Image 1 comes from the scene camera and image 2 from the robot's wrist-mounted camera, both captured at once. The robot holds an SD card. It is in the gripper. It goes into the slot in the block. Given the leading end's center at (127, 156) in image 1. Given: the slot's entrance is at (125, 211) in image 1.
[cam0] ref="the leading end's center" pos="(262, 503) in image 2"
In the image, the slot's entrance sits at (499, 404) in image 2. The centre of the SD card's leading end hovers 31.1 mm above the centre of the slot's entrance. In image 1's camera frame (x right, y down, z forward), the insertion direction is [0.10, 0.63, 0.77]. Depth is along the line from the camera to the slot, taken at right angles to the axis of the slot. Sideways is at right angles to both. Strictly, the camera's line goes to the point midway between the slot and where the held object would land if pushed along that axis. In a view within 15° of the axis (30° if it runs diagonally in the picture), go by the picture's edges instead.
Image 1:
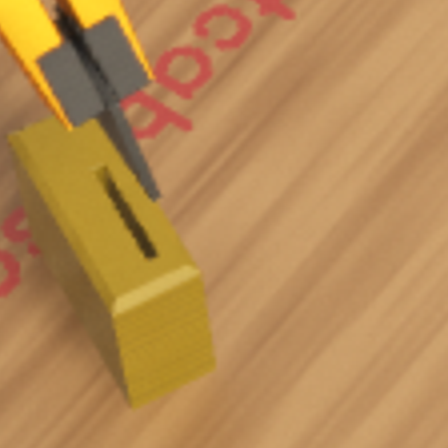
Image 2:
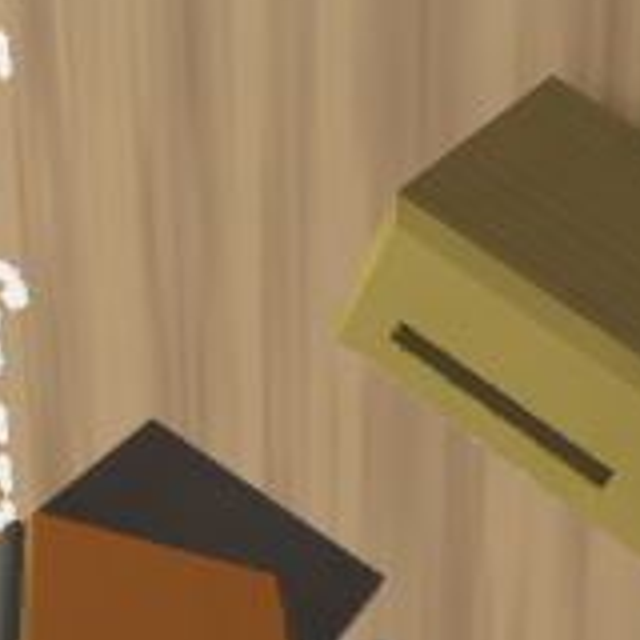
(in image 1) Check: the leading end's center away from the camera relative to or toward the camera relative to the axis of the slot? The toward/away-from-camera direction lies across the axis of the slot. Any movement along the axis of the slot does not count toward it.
Toward

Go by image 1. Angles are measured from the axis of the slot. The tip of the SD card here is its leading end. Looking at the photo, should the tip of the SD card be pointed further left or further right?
It should be pointed further left.
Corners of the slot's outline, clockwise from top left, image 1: (92, 169), (103, 164), (159, 254), (147, 260)
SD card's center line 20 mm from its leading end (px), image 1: (101, 98)
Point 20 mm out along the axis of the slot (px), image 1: (114, 156)
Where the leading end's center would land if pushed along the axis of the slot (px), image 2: (427, 351)
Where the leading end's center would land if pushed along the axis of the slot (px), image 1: (143, 243)

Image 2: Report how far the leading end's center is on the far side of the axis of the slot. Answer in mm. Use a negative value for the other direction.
1.7

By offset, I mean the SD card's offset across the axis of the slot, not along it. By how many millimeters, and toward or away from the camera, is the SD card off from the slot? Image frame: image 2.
1.7 mm away from the camera.
